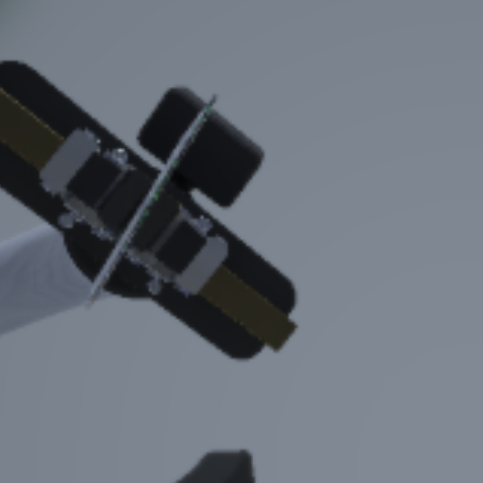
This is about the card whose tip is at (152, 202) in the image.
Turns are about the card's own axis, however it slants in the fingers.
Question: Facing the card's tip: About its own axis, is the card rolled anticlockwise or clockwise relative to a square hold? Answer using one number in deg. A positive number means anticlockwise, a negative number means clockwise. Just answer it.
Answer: +7
